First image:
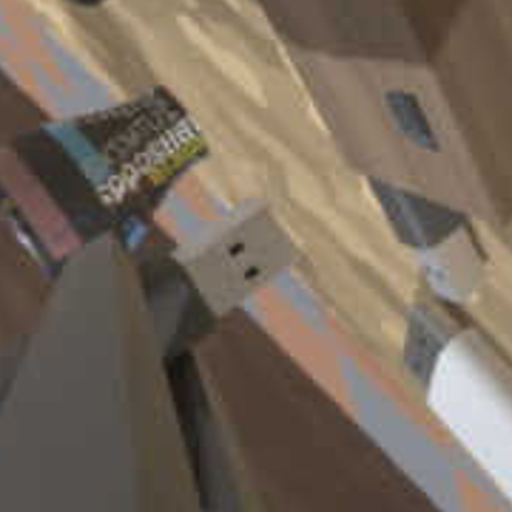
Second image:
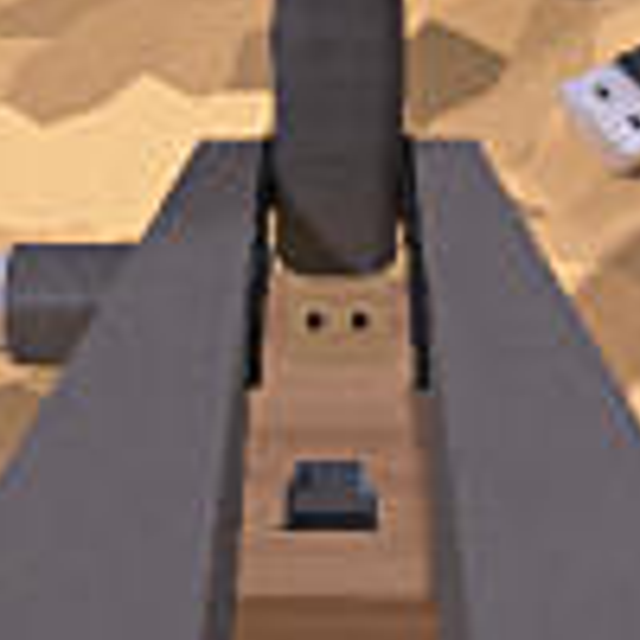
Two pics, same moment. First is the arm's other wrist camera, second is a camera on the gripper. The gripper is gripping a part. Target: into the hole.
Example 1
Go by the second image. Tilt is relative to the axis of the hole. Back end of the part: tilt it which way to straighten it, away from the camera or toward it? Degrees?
Toward the camera, 5°

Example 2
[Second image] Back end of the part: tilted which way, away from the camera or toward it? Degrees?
Away from the camera, 5°

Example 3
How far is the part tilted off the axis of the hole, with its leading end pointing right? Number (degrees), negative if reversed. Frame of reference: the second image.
2
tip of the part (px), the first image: [272, 222]
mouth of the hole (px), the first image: [410, 119]
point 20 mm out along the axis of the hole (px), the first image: [283, 214]
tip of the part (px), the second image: [337, 339]
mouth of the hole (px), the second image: [330, 495]
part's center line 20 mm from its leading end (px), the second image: [338, 157]
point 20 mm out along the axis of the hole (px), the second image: [337, 352]
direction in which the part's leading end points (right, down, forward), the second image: [-0.03, 0.83, 0.55]
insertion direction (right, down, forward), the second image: [-0.07, 0.79, 0.62]
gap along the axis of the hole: 21.6 mm
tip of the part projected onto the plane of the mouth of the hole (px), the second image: [329, 495]
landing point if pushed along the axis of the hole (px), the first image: [410, 120]
